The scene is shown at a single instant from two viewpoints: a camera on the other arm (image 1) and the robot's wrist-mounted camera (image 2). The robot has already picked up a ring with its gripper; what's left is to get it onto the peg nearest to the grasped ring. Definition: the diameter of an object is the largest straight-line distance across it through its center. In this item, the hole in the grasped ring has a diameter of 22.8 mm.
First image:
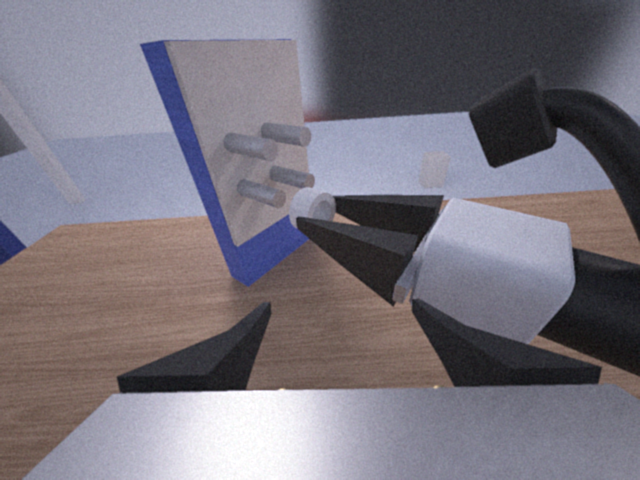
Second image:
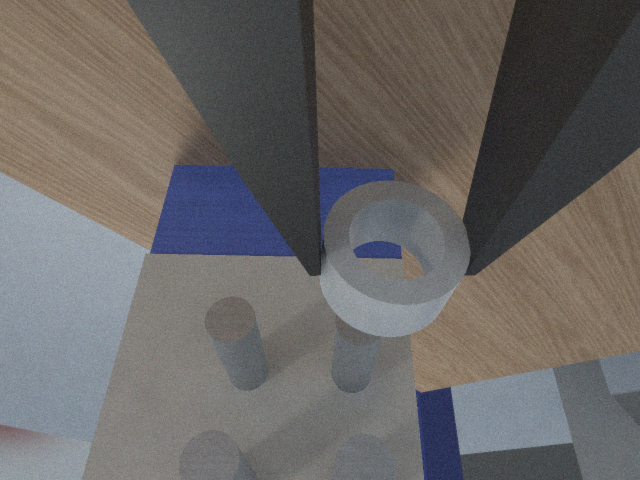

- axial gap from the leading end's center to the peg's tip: 32.6 mm
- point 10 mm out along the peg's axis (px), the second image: (362, 308)
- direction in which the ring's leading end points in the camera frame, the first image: [-0.77, -0.33, 0.54]
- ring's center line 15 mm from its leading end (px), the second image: (393, 246)
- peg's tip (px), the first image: (279, 199)
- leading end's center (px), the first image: (304, 208)
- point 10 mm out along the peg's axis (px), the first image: (287, 202)
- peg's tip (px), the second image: (360, 321)
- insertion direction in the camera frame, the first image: [-0.80, -0.33, 0.50]
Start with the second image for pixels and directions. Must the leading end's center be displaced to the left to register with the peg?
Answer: yes
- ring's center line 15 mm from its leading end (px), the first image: (318, 213)
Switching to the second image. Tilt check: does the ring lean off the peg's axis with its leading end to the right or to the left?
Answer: left
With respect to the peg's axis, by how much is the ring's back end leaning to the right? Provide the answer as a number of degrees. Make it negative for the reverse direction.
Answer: 3
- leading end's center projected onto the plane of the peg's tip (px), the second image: (371, 326)
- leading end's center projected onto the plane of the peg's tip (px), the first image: (276, 199)
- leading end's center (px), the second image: (383, 276)
